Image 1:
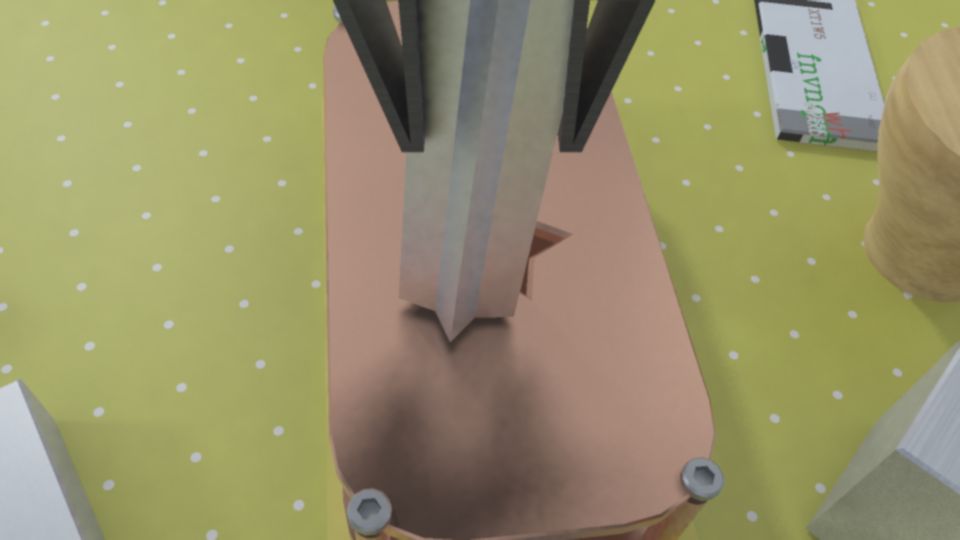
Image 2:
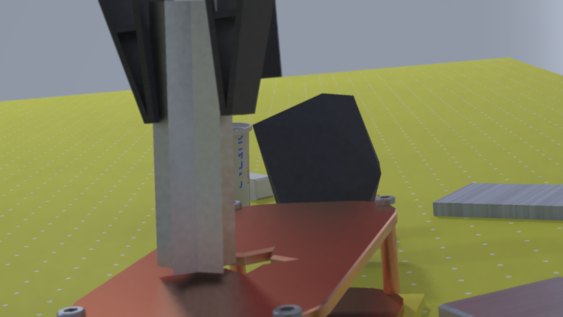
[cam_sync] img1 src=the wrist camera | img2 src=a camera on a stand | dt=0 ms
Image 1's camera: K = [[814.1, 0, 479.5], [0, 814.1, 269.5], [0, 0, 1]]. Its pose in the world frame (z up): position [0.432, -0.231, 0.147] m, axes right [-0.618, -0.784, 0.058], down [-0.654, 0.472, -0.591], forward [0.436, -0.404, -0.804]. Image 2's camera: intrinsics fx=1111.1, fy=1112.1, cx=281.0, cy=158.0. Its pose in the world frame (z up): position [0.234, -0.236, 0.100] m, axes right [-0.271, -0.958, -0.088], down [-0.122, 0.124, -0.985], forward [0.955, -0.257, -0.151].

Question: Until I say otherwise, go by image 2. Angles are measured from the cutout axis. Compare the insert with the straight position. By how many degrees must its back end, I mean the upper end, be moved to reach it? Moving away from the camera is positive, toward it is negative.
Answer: -2°

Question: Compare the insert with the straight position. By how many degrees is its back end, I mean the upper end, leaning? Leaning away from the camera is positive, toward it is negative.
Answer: +2°

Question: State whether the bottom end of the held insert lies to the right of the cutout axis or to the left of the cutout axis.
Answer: Left

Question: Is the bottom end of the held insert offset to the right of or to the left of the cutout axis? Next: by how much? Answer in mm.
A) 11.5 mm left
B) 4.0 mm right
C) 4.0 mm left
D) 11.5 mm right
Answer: A

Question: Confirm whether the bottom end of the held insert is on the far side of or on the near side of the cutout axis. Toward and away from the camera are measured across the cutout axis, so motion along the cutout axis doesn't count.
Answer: Near side

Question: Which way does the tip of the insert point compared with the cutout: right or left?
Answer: Left
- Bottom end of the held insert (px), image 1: (458, 292)
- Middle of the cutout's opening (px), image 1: (495, 238)
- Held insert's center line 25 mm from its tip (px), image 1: (474, 185)
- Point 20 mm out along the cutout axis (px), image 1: (504, 159)
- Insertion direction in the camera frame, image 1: [-0.06, 0.59, 0.80]
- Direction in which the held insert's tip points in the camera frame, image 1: [-0.11, 0.63, 0.77]
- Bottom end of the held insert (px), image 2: (197, 267)
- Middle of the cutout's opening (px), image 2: (243, 260)
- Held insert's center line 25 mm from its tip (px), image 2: (194, 163)
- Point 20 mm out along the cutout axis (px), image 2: (236, 181)
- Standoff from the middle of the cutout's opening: 1.6 mm
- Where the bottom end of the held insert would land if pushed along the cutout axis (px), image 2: (197, 273)
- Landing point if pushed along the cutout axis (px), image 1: (458, 298)

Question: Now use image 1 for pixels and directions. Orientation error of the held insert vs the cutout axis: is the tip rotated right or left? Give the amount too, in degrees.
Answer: 3 degrees left

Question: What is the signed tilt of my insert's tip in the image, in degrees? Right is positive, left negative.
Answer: -3°

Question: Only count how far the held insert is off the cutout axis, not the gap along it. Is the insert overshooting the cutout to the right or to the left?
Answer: left

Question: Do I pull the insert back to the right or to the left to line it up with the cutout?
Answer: right
